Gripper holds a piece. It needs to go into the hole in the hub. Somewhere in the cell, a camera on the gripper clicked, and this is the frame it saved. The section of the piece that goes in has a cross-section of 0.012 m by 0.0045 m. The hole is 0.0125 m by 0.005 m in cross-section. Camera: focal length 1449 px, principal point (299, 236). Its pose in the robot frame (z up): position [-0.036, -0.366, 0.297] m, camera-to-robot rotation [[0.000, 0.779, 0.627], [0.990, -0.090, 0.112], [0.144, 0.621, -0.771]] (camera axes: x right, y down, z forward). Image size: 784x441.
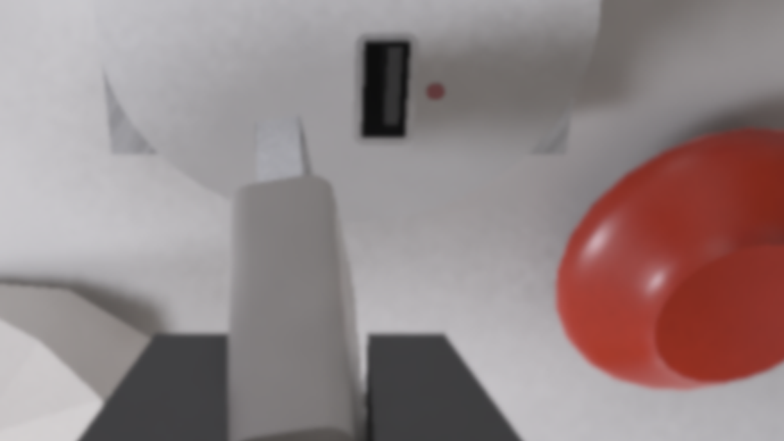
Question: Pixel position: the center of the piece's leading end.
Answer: (288, 165)

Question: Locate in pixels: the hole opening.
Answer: (385, 90)

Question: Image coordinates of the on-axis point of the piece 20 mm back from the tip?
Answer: (295, 297)

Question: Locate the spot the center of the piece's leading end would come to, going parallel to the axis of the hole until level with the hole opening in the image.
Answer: (289, 104)

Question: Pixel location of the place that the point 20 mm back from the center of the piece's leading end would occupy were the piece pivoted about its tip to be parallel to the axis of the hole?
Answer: (287, 295)

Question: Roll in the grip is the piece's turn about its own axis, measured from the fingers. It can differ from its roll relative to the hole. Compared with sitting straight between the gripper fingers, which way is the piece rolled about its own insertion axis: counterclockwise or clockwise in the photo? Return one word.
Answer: counterclockwise

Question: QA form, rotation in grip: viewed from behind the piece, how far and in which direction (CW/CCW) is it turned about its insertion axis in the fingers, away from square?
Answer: 10° CCW

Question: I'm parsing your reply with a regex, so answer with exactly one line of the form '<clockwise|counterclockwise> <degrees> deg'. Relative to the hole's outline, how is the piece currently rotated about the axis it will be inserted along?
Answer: counterclockwise 10 deg

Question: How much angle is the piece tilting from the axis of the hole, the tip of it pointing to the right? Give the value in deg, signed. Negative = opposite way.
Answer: -2

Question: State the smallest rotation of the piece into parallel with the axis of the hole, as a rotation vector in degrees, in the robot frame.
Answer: [2, -1, 0]

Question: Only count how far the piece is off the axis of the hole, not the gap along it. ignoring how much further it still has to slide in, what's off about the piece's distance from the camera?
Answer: it's too far

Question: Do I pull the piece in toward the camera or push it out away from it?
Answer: Pull it in toward the camera, 1.3 mm.

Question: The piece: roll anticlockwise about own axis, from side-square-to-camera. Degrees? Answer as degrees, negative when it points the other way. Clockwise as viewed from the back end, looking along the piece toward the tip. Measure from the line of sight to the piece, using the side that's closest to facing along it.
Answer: +9

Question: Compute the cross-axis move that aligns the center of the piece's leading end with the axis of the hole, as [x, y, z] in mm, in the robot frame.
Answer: [-1.8, 10.0, 1.5]
